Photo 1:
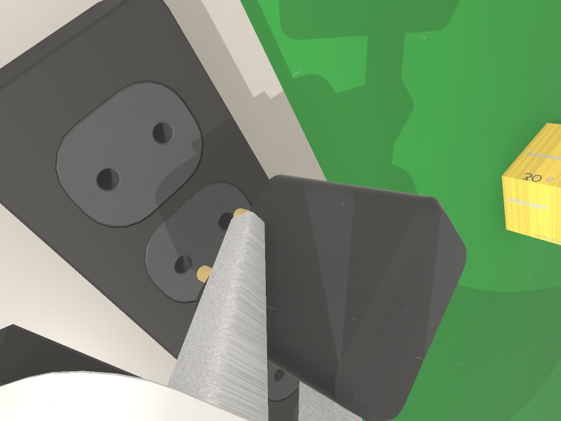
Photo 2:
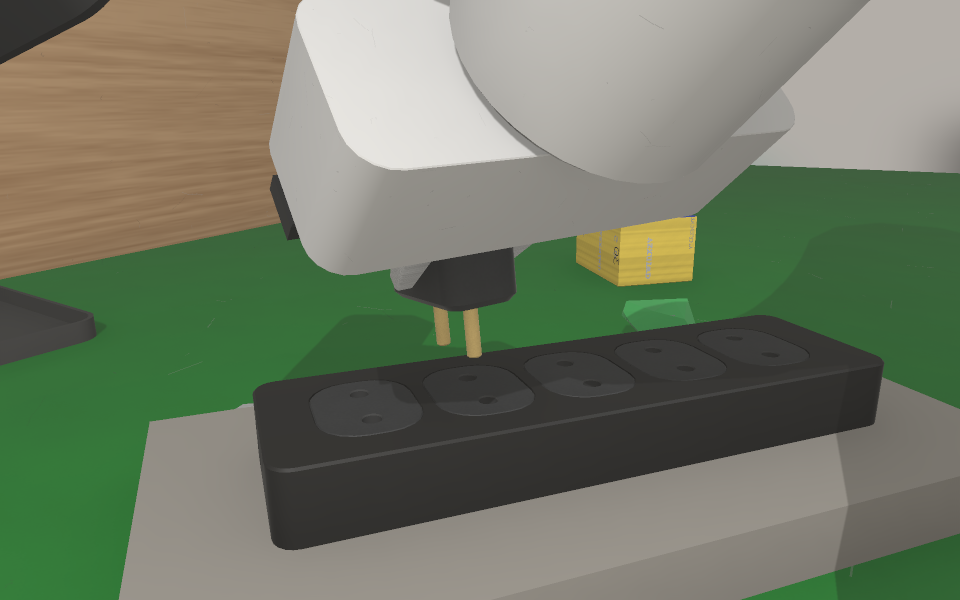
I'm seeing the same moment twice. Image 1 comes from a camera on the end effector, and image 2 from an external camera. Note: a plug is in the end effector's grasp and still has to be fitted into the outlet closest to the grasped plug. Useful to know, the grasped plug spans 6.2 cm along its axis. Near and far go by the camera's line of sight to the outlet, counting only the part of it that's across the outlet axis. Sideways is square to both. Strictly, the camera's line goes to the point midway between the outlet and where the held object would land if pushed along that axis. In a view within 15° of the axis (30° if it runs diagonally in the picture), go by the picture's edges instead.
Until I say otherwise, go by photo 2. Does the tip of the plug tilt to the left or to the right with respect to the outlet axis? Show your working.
Tip at (458, 350)
20 mm back along its center line: (452, 286)
If it were straight, that would be at (457, 287)
The difference has a component of 5.2 px to the left
At about 3.33 px/mm, that's 5.2 / 3.33 = 1.6 mm
Its back end leans asin(1.6 / 20) = 5° that way, so its tip points to the right
Answer: right
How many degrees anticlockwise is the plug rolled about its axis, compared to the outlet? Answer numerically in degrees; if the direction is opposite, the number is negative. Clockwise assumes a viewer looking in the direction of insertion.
11
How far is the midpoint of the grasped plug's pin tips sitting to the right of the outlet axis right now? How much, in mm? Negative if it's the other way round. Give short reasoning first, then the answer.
Tip at (458, 350), outlet at (477, 388)
Gap along the axis ≈ 13.4 mm
Pushed straight in, it lands at (459, 390)
Its miss has a component of 17.8 px to the left
Scale that way ≈ 3.18 px/mm
Offset = 17.8 / 3.18 = 5.6 mm
Answer: -5.6
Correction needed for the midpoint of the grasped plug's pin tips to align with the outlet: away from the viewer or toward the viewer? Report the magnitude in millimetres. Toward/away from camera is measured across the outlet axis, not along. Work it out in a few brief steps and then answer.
Photo 2: tip at (458, 350), outlet at (477, 388)
Photo 1: tip at (220, 243), outlet at (206, 242)
Let g be the gap along the axis, d the offset away from photo 2's camera, and s the offset to the right in photo 2
s ≈ -5.6 mm
In photo 2 it looks 11.6 mm out along the axis: 0.92 g + 0.39 d + 0.01 s = 11.6
In photo 1 it looks -1.9 mm across the axis (down is positive): -0.81 d + 0.59 s = -1.9
Solving: g = 13.4 mm, d = -1.7 mm
Answer: 1.7 mm away
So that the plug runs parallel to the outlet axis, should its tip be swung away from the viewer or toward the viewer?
away
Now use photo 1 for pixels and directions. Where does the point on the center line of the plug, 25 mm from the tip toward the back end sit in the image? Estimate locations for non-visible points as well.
(281, 265)
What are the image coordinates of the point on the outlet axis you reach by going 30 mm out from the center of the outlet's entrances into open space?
(265, 277)
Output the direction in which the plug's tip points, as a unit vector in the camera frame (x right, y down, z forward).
[-0.68, -0.16, 0.72]
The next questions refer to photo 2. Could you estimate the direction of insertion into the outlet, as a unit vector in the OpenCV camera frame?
[0.01, 0.96, 0.28]
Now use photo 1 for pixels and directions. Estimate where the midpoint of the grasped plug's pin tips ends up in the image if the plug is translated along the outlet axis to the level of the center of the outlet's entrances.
(196, 229)
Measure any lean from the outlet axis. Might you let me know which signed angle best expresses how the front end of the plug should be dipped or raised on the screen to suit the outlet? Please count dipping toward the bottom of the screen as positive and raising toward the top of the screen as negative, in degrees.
-6°
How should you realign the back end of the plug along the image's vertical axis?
Tilt it down
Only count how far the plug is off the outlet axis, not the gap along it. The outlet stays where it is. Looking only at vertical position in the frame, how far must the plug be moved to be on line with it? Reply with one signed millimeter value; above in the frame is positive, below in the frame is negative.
-1.9 mm
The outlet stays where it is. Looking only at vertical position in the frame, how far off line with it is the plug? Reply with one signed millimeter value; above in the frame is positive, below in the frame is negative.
+1.9 mm
